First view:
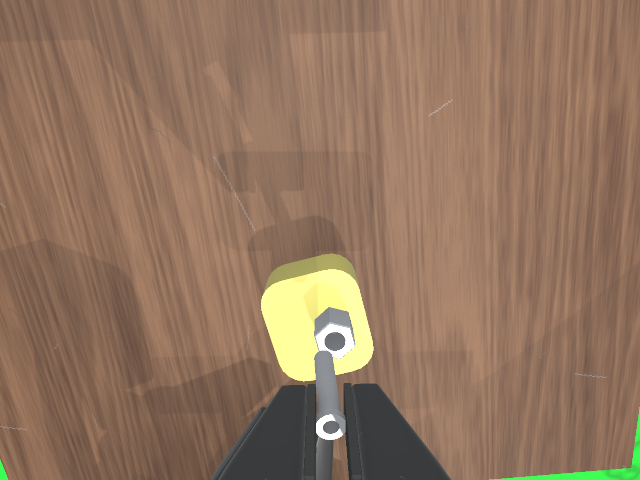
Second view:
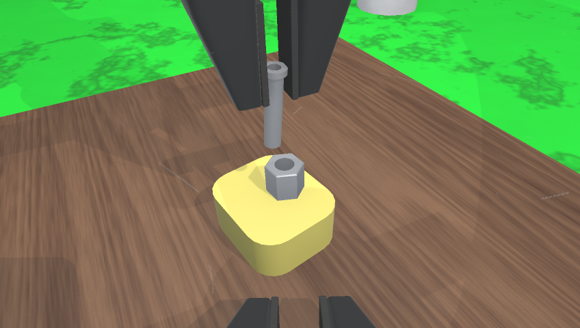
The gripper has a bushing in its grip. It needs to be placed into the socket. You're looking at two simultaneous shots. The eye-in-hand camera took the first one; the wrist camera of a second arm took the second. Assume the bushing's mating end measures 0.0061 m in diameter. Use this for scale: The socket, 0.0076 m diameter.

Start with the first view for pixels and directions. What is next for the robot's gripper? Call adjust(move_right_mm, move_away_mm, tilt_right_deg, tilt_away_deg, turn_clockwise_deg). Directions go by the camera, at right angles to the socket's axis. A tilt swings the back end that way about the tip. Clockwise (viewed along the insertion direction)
adjust(4.2, 0.5, -3, -3, 0)

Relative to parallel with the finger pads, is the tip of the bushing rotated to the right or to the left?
left
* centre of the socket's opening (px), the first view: (335, 341)
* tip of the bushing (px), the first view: (323, 358)
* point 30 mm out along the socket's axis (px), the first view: (338, 396)
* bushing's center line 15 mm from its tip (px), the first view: (326, 389)
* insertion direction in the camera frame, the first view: [0.00, -0.28, 0.96]
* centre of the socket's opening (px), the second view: (284, 164)
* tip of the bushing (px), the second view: (272, 143)
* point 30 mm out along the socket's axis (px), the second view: (281, 94)
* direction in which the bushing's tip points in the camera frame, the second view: [-0.05, 0.75, 0.66]
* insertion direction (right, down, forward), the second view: [0.02, 0.77, 0.64]
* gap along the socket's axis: 11.0 mm
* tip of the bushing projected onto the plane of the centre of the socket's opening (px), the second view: (273, 166)
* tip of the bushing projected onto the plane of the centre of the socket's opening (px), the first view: (323, 340)
